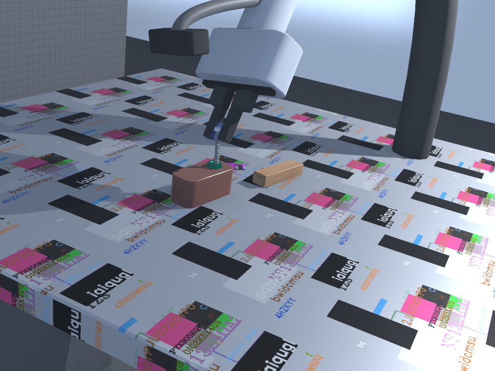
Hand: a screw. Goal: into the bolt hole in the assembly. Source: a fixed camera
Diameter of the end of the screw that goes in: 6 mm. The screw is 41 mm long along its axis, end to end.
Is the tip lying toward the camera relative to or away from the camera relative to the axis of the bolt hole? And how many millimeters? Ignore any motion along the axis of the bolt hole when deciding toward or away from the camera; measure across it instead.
Hard to tell from this view: probably between 7 mm toward and 6 mm away. I'd look again from closer, or from another side.
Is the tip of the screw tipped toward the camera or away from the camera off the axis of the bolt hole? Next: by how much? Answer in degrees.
10° toward
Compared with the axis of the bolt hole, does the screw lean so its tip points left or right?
right
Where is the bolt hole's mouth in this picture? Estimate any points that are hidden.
(214, 162)
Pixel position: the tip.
(216, 163)
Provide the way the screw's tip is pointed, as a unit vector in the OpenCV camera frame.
[-0.07, 0.97, 0.23]
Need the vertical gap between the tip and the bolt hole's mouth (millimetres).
1
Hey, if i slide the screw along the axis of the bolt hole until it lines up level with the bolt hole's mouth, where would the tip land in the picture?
(216, 163)
